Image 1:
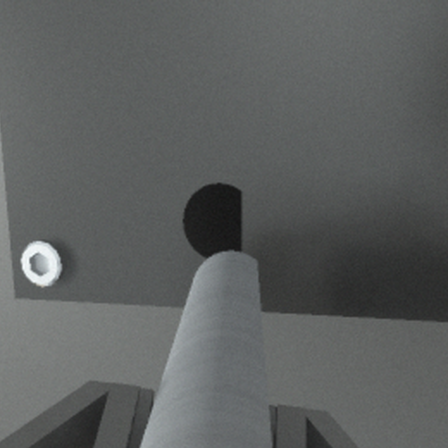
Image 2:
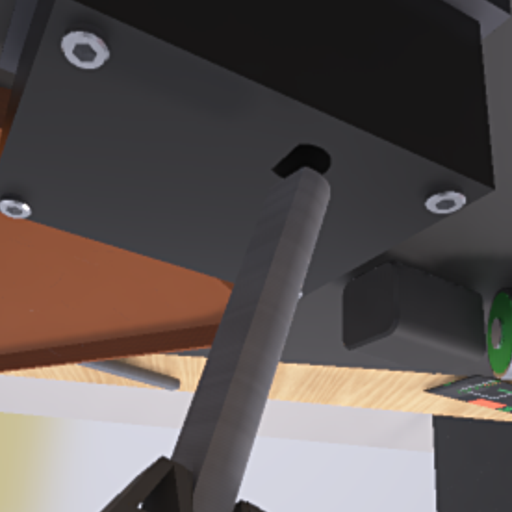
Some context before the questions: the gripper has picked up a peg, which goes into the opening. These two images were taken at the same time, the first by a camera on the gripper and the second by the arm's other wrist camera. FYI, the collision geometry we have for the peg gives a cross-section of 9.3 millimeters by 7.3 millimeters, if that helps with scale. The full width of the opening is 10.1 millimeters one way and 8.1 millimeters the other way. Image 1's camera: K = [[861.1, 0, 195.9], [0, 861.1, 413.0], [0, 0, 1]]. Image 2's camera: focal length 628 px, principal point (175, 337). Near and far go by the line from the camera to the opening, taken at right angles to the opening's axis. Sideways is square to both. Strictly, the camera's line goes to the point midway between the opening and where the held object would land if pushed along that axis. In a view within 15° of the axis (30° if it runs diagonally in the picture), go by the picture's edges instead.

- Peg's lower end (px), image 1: (230, 289)
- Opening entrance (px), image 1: (219, 222)
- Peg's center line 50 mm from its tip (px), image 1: (218, 432)
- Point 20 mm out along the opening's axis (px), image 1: (167, 244)
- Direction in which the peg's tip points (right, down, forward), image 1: [0.05, -0.33, 0.94]
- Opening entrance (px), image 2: (300, 163)
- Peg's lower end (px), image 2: (299, 188)
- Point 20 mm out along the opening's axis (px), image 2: (296, 270)
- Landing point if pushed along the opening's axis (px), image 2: (301, 130)
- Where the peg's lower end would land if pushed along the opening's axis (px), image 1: (252, 274)
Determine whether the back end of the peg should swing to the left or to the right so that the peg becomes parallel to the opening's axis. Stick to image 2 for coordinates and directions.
Right
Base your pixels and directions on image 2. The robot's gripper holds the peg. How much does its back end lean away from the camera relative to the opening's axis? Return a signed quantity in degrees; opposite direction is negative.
-8
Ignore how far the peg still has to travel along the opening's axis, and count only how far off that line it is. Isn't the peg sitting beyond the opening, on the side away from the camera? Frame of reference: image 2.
No
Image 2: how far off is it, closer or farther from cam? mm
closer, 8.0 mm
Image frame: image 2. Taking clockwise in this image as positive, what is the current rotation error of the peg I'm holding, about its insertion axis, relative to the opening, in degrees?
+8°
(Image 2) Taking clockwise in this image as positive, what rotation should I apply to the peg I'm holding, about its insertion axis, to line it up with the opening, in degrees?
-8°
